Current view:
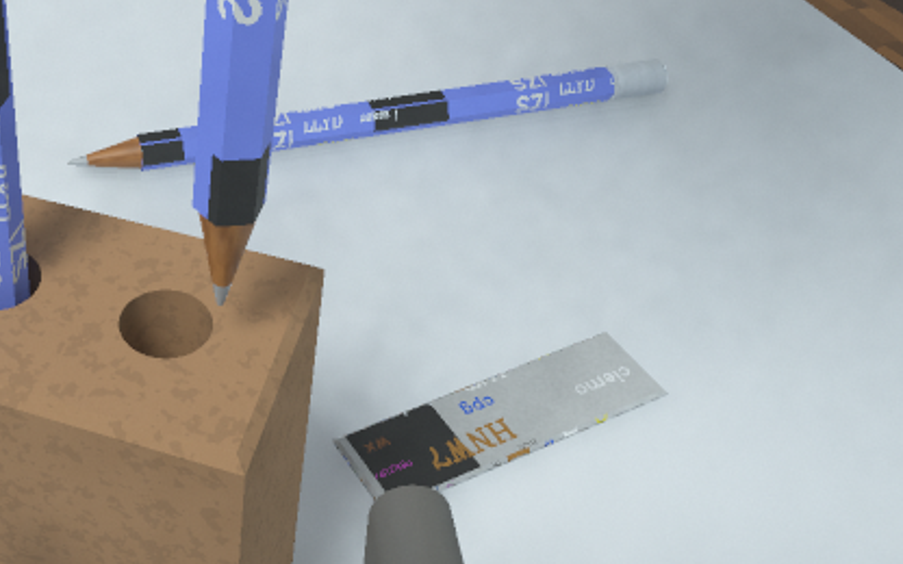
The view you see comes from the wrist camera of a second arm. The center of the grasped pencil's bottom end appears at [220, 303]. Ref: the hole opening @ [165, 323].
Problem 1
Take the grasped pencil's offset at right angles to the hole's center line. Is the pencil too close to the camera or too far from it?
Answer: Too close
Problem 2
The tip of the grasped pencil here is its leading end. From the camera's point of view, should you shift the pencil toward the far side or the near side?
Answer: The far side
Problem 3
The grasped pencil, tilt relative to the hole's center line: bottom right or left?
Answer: Left
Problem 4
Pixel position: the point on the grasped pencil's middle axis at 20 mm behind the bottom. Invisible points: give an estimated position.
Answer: [231, 171]
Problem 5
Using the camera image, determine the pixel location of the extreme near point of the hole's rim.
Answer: [164, 358]
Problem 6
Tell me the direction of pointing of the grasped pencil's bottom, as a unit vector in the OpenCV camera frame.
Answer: [-0.04, 0.78, 0.63]
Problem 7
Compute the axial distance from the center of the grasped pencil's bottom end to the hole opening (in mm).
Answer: 6.4
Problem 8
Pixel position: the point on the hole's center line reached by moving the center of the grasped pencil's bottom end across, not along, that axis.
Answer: [166, 284]
